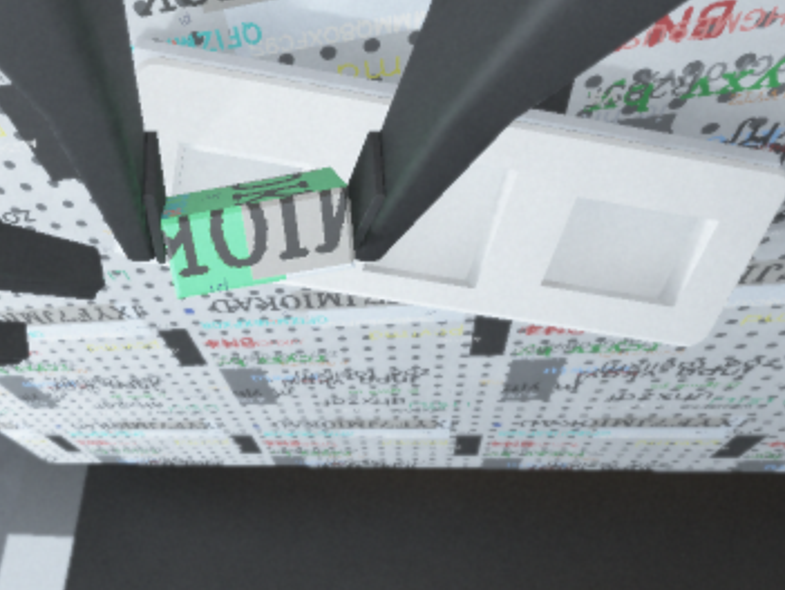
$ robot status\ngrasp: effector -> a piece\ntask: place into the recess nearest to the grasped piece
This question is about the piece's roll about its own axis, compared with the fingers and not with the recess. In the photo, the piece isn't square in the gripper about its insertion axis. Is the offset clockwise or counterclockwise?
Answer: Counterclockwise

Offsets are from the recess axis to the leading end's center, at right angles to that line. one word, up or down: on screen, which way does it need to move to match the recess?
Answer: down

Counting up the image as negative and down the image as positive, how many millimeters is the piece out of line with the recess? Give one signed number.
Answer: -8 mm

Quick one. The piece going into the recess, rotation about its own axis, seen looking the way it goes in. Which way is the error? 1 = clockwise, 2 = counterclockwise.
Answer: 2

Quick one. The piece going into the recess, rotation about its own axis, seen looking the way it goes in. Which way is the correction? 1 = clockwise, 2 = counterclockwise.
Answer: 1
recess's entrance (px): (239, 189)
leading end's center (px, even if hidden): (253, 217)
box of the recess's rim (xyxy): [175, 148, 304, 228]

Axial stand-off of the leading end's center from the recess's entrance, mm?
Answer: Hard to tell from nearly end-on: roughly 51 to 74 mm. A side view would help.
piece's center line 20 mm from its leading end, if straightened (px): (258, 241)
